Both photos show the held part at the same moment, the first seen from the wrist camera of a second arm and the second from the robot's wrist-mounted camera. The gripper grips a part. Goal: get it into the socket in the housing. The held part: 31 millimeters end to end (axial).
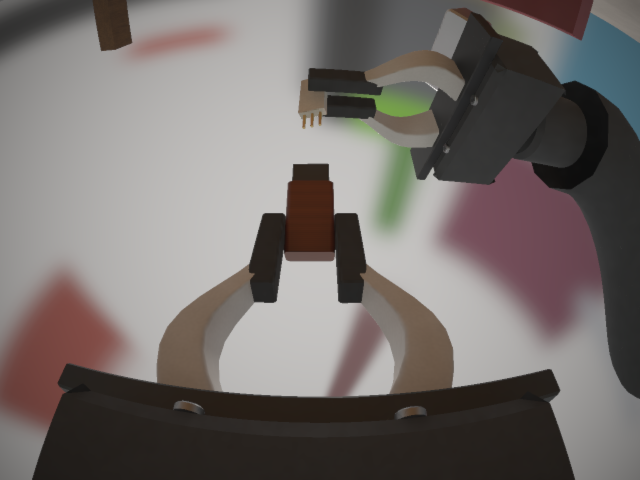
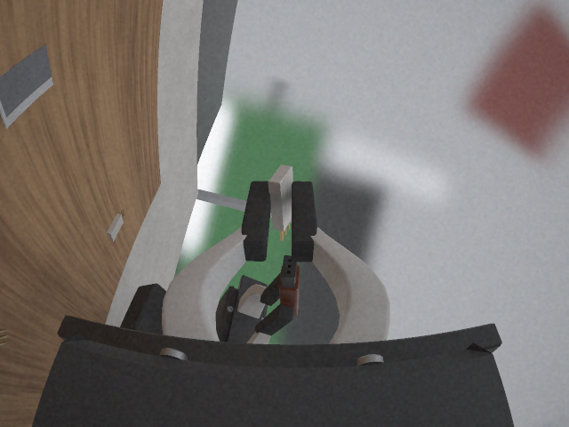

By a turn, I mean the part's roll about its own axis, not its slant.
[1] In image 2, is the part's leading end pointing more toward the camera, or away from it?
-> away

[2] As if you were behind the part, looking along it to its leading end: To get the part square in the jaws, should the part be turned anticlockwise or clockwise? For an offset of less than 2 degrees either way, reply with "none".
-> anticlockwise

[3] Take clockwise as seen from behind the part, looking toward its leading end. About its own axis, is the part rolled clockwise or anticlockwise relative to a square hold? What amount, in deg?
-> clockwise, 21 degrees
